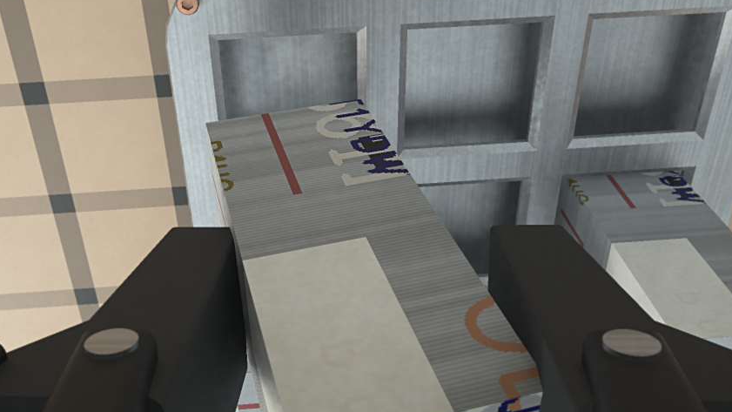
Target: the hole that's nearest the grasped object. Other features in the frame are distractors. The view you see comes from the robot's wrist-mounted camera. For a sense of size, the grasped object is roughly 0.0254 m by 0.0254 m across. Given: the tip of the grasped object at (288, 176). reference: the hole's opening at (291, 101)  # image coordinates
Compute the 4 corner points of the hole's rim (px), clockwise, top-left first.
(217, 42), (357, 34), (358, 155), (230, 163)

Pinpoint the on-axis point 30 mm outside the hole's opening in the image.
(298, 179)

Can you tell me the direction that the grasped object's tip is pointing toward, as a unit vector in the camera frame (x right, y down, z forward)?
[-0.25, -0.53, 0.81]

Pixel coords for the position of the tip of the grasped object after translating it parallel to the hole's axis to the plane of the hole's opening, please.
(283, 97)

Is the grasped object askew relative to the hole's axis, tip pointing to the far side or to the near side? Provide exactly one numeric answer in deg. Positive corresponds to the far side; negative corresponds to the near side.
-2

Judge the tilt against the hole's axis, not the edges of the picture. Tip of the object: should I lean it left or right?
Right.

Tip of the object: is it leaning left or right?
Left.

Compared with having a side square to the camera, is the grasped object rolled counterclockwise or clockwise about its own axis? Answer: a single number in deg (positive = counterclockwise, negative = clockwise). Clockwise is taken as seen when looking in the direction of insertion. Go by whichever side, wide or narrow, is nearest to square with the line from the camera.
-15

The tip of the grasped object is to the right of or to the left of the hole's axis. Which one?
Left

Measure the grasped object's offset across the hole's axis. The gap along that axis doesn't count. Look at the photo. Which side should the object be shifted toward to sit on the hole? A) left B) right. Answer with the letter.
B

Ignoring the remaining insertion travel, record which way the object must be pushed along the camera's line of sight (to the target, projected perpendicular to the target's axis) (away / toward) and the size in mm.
Away, 1 mm
